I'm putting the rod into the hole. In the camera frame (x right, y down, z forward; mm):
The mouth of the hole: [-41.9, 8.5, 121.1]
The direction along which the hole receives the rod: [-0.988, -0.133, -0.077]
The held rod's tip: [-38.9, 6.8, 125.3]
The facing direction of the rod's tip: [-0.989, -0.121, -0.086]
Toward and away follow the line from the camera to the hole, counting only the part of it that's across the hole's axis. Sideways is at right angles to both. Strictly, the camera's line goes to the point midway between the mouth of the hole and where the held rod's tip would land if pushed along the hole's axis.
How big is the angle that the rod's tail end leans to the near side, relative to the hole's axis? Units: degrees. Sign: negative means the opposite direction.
0

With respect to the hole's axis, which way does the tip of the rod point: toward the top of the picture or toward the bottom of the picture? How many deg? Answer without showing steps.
down, 1°

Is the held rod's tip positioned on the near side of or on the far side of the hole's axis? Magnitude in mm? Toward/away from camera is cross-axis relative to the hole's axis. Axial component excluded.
far side, 3.7 mm

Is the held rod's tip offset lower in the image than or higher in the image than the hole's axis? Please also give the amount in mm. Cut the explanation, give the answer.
higher, 2.5 mm
